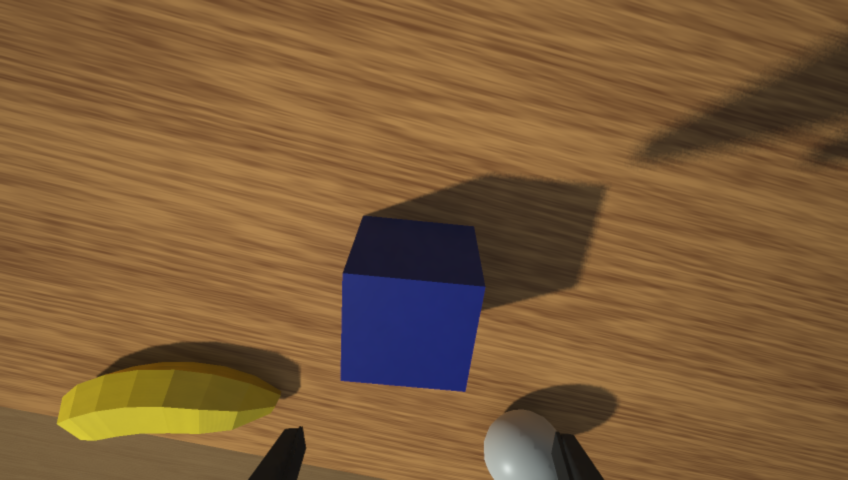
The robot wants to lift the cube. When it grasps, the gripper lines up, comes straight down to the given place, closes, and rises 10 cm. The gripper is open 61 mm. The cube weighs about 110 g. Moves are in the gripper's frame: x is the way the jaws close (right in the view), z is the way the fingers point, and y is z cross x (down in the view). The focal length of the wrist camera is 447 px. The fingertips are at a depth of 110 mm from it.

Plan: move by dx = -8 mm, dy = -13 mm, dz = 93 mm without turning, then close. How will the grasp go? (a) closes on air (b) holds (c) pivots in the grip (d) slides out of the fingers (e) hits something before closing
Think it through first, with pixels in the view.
Open fingertips: [340, 227] and [485, 229]
Their height above the table: 11 mm
Way in: clear.
The fingers overlap it by 38 mm from their tips.
Width at the pads: 49 mm
Once gripped, the pads press on it about 15° from head-on.
Weight: about 110 g
Center of mass: [411, 298], 25 mm horizontally from the middle of where it's gripped
The pads can hold that.
Answer: b
